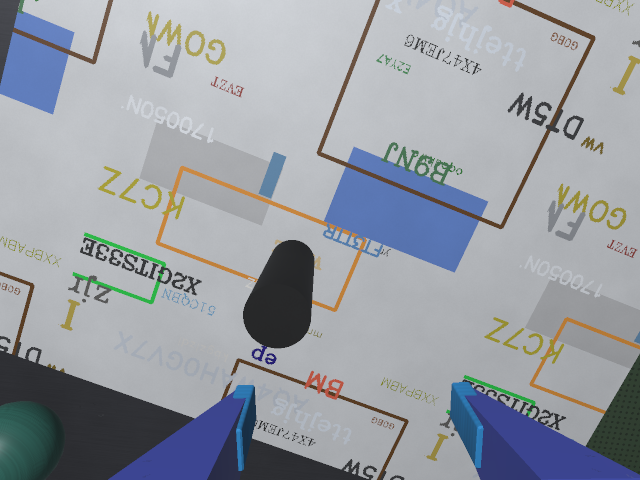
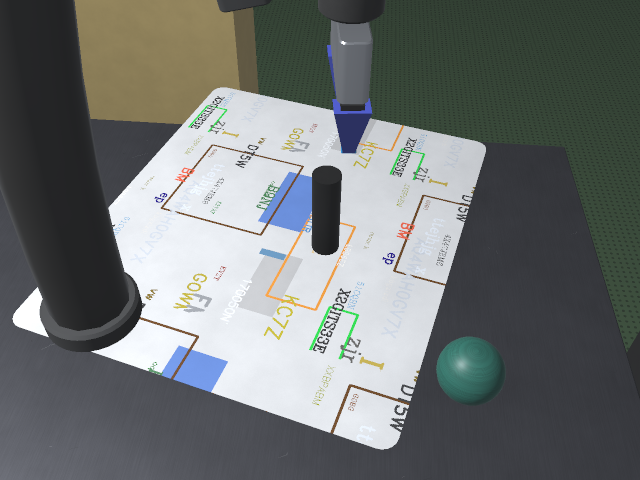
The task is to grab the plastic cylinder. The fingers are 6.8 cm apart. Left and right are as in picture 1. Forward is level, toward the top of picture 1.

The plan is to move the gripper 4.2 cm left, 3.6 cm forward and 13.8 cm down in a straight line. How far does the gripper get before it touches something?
About 9.4 cm
